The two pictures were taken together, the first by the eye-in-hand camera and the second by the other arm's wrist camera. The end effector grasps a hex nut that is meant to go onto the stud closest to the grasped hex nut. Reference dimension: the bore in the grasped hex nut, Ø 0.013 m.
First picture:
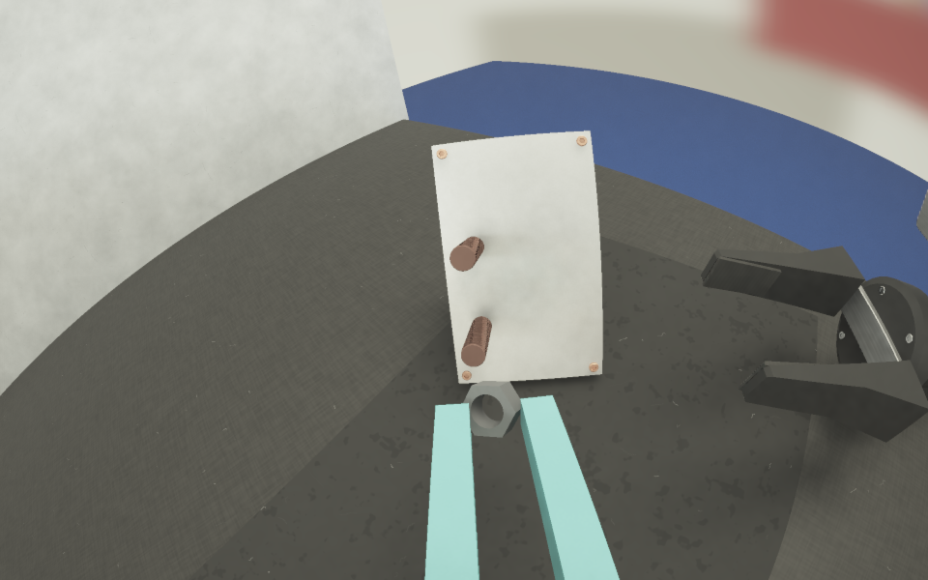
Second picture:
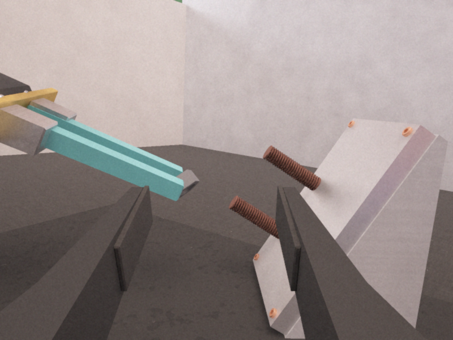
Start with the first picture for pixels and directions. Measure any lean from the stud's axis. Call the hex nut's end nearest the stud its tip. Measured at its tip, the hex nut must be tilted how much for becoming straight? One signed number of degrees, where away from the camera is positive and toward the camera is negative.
-11°

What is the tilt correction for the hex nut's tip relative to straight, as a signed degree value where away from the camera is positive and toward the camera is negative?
-11°

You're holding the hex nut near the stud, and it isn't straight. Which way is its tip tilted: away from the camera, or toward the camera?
away

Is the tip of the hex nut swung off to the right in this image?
Yes.

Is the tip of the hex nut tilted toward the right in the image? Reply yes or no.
yes

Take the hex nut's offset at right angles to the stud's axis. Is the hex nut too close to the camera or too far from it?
Too far

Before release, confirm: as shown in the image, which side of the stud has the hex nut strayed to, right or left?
Right
